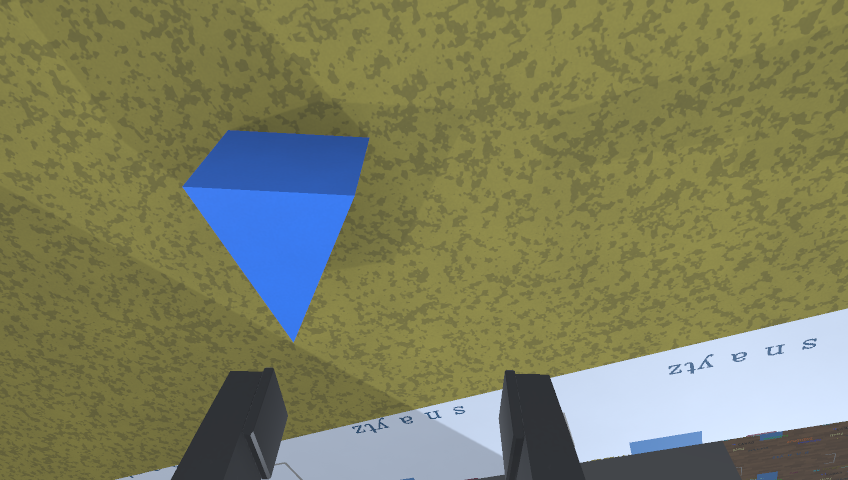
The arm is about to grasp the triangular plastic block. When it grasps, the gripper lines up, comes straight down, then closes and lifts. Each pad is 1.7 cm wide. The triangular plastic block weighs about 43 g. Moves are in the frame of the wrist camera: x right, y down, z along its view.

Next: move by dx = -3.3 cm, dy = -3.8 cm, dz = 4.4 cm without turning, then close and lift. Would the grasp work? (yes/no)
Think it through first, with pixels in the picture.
Open fingertips: [216, 225] and [371, 225]
Their height above the table: 2.3 cm
Way in: clear.
The fingers overlap it by 1.2 cm from their tips.
Width at the pads: 3.6 cm
Once gripped, the pads press on it about 20° from head-on.
Weight: about 43 g
Center of mass: [292, 215], 0.1 cm horizontally from the middle of where it's gripped
The pads can hold that.
Answer: yes

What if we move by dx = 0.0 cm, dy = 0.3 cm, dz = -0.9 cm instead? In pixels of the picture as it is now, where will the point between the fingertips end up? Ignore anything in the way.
[387, 420]

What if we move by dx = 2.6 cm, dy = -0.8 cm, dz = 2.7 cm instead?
[492, 334]
